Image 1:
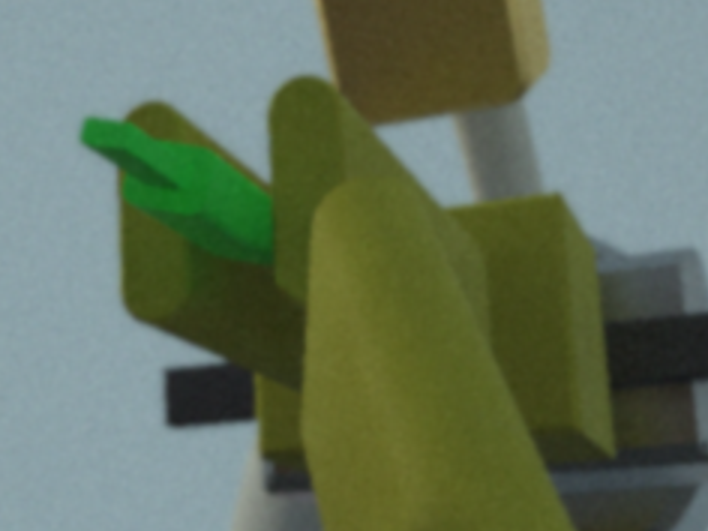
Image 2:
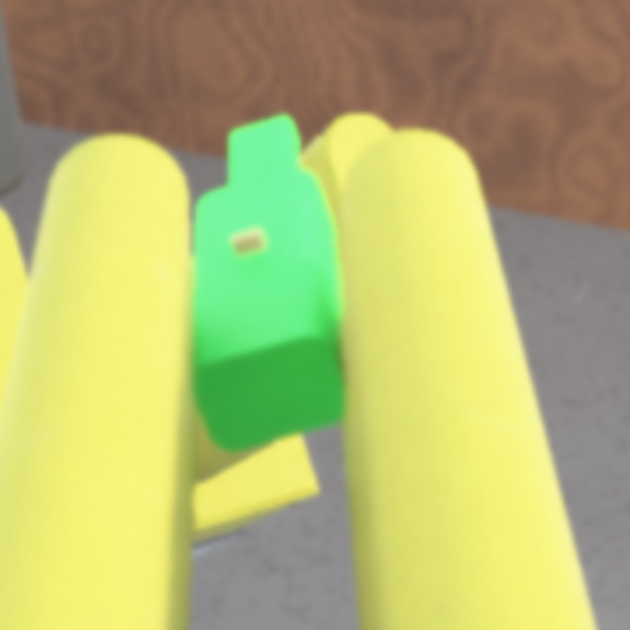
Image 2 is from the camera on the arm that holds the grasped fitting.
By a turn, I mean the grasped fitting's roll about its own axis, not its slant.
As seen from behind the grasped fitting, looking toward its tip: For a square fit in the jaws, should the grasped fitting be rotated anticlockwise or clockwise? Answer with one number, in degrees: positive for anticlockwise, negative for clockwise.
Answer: -17

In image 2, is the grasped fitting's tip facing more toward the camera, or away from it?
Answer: away

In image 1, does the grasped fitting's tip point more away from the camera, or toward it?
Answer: toward

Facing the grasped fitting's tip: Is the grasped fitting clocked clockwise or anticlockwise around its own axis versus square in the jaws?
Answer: clockwise

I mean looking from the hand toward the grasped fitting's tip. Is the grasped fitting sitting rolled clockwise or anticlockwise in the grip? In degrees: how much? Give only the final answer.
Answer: anticlockwise, 17°
